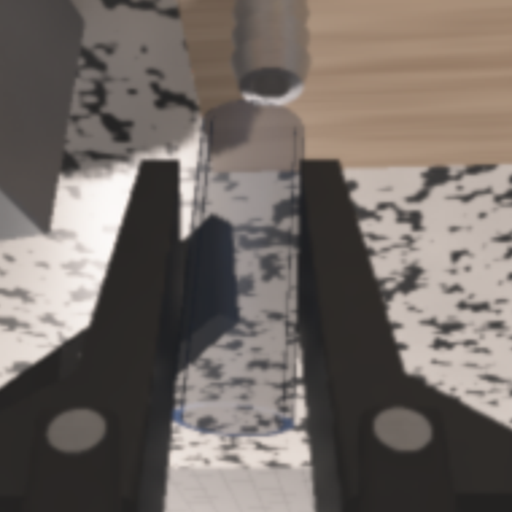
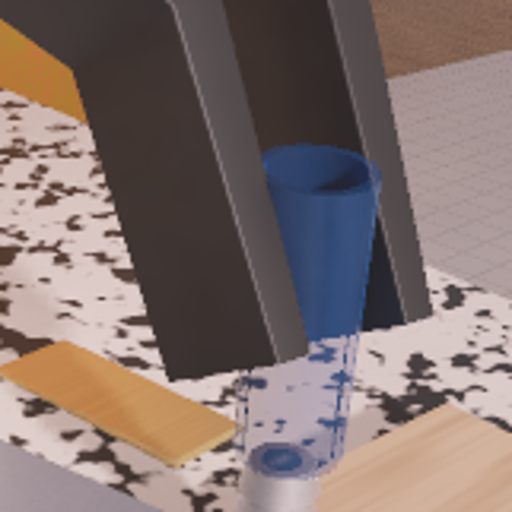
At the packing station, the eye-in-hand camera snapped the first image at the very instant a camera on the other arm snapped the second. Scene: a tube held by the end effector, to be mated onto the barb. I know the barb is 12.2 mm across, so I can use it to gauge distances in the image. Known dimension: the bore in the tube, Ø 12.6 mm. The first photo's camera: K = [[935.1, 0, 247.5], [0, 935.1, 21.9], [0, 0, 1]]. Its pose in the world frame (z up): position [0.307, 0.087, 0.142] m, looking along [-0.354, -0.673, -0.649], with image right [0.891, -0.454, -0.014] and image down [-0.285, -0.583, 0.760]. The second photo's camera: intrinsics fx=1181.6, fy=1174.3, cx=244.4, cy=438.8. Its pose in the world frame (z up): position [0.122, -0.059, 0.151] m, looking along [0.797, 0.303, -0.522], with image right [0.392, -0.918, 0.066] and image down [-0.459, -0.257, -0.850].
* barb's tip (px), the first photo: (270, 86)
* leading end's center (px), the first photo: (253, 126)
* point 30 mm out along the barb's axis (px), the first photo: (271, 277)
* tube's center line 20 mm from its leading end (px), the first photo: (243, 254)
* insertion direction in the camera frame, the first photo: [0.01, -0.76, 0.65]
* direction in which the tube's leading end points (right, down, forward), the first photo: [0.07, -0.79, 0.60]
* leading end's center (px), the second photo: (288, 448)
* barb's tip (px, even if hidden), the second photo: (281, 459)
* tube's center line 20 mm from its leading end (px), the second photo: (301, 324)
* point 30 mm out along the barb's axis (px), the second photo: (300, 266)
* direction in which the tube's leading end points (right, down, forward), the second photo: [-0.06, 0.81, 0.59]
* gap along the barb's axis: 5 mm
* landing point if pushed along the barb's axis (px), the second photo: (285, 476)
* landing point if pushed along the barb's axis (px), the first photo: (253, 101)
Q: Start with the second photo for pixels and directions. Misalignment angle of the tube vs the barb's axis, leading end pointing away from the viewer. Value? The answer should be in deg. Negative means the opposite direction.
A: 4
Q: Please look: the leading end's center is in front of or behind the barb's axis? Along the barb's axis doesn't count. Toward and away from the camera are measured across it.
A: in front
